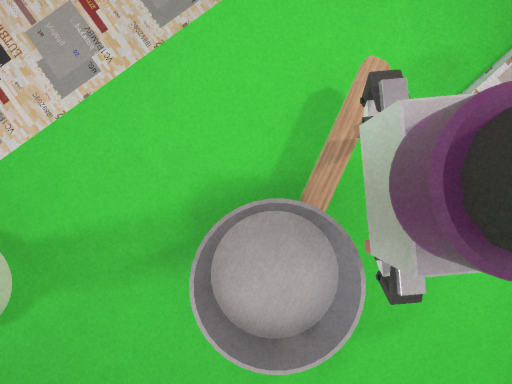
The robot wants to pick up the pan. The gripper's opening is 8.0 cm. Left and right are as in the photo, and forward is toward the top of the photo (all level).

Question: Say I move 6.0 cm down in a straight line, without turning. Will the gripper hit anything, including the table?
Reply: Yes
